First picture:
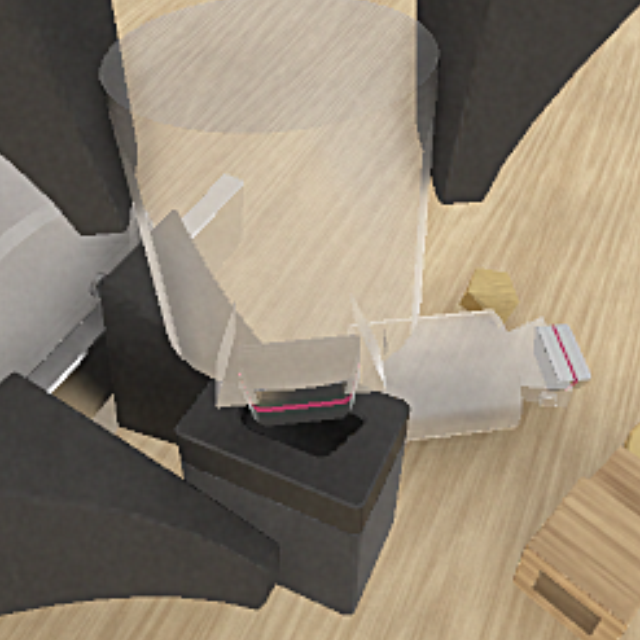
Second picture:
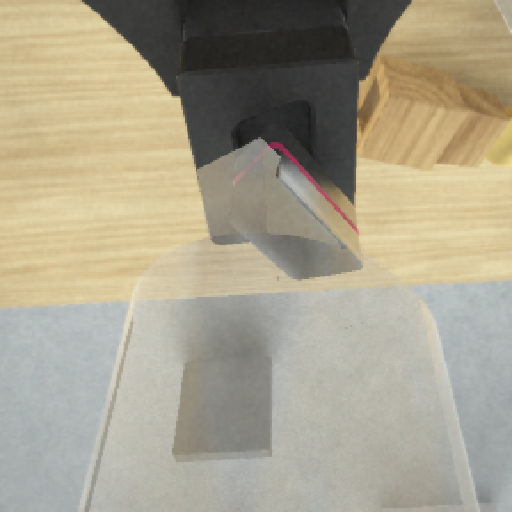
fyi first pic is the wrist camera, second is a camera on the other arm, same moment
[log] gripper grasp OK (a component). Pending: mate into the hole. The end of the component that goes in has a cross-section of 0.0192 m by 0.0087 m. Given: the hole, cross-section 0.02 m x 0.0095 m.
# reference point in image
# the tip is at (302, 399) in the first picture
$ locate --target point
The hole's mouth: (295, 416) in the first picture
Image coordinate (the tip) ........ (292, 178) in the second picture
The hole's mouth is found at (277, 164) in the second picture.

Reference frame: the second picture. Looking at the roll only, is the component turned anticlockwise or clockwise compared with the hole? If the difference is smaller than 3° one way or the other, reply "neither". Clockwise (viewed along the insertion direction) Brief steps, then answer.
Across its tip, its midline runs from (265, 191) to (319, 165)
Matched to the hole, that would run from (259, 180) to (324, 177)
So it's rolled about 30° anticlockwise
Answer: anticlockwise
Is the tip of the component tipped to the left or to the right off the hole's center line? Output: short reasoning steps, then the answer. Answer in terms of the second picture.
Tip at (292, 178)
30 mm back along its center line: (294, 437)
If it were straight, that would be at (321, 437)
The difference has a component of 26.7 px to the left
At about 11.8 px/mm, that's 26.7 / 11.8 = 2.3 mm
Its rear end leans asin(2.3 / 30) = 4° that way, so its tip points to the right
Answer: right
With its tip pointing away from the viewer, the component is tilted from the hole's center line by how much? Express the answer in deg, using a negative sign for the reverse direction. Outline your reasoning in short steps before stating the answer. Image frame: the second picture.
If it were straight, the component would be seen about 47° from end-on
It's seen about 46° from end-on
Its rear end leans 47 - 46 = 1° toward the viewer, so its tip points away from the viewer
Answer: 1
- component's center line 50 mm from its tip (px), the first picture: (279, 143)
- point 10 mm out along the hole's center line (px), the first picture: (294, 374)
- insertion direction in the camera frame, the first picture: [-0.04, 0.76, 0.65]
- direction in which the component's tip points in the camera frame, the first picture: [0.01, 0.72, 0.70]
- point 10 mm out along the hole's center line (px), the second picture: (282, 226)
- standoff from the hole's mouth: 2.3 mm
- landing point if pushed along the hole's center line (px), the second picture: (290, 165)
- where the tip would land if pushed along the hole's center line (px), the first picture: (302, 408)
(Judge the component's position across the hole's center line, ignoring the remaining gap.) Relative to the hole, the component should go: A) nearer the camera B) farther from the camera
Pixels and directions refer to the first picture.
A
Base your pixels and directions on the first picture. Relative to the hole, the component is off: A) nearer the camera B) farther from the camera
B
